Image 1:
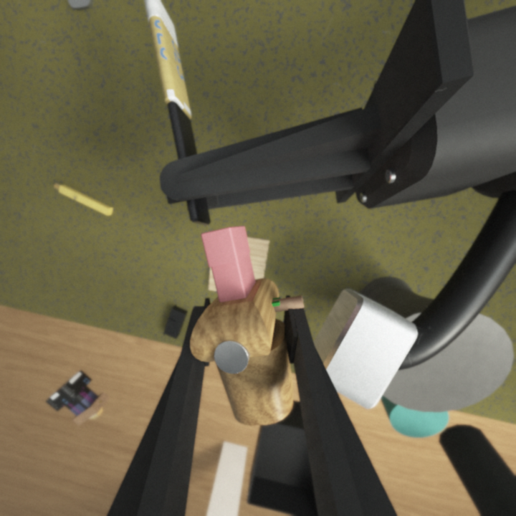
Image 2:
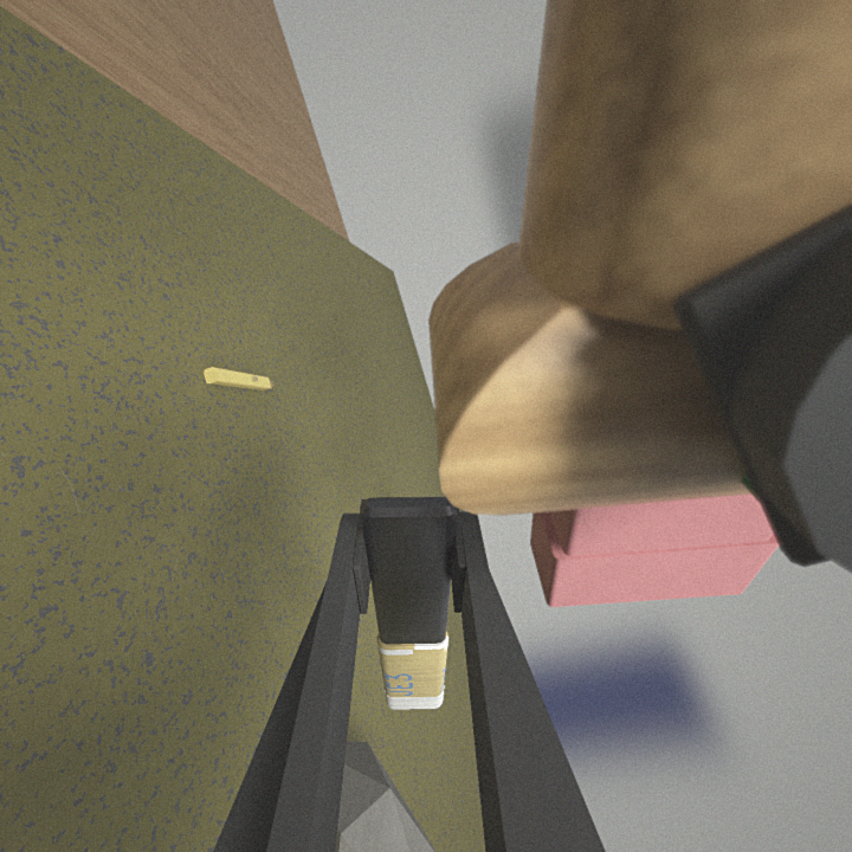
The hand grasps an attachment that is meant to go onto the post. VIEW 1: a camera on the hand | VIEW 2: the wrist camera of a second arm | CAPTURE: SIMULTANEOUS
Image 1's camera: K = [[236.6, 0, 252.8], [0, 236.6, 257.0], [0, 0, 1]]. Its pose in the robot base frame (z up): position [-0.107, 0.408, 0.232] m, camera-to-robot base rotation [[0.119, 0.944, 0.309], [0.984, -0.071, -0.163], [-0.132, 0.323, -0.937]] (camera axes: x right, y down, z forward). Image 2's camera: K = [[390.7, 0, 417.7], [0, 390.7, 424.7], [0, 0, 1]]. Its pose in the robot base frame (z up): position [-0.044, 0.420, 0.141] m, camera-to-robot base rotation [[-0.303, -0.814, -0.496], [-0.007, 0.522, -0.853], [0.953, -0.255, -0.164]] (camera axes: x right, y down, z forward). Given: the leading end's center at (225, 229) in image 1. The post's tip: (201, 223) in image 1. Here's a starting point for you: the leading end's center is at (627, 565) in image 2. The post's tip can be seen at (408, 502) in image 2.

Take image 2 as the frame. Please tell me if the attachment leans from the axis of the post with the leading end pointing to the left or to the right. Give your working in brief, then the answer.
Leading end at (627, 565)
30 mm back along its center line: (702, 363)
If it were straight, that would be at (747, 361)
The difference has a component of 47.6 px to the left
At about 14.08 px/mm, that's 47.6 / 14.08 = 3.4 mm
Its tail end leans asin(3.4 / 30) = 7° that way, so its leading end points to the right
Answer: right
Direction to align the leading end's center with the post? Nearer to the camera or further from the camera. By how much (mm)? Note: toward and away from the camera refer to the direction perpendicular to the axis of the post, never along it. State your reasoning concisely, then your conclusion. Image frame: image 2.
Image 2: leading end at (627, 565), post at (408, 502)
Image 1: leading end at (225, 229), post at (201, 223)
Let g be the gap along the axis, d the offset away from image 2's camera, and s the offset to the right in image 2
s ≈ 33.3 mm
In image 2 it looks -9.1 mm out along the axis: 0.65 g + 0.71 d - 0.27 s = -9.1
In image 1 it looks 3.2 mm out along the axis: 0.98 g + 0.01 d - 0.18 s = 3.2
Solving: g = 9.5 mm, d = -8.8 mm
Answer: 8.8 mm further
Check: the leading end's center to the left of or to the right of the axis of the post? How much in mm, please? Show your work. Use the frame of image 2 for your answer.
Leading end at (627, 565), post at (408, 502)
Gap along the axis ≈ 9.5 mm
Pushed straight on, it lands at (605, 602)
Its miss has a component of 210.5 px to the right
Scale that way ≈ 6.32 px/mm
Offset = 210.5 / 6.32 = 33.3 mm
Answer: 33.3 mm right
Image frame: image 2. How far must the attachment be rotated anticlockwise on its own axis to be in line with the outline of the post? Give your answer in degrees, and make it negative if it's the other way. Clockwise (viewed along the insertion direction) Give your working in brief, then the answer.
Across its leading end, its midline runs from (537, 572) to (719, 558)
Matched to the post, that would run from (537, 572) to (719, 558)
So it's rolled about 0°
Answer: 0
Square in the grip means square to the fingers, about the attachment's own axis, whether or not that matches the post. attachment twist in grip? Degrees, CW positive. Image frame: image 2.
-10°
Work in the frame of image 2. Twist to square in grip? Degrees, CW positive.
+10°
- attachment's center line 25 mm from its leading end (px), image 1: (241, 298)
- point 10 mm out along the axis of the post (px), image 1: (205, 244)
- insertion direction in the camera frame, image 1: [-0.20, -0.98, 0.01]
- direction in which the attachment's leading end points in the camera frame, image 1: [-0.21, -0.97, -0.11]
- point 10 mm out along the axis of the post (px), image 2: (407, 462)
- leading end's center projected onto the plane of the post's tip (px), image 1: (219, 202)
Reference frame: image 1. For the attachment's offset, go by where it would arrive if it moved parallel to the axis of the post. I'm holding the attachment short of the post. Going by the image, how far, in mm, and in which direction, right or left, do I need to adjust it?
8.8 mm, left
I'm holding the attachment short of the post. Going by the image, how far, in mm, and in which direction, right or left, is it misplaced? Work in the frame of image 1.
8.8 mm, right
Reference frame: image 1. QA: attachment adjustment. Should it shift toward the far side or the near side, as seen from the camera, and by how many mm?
Far side, 33.3 mm
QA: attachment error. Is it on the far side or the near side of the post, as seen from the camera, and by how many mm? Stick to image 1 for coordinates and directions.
Near side, 33.3 mm
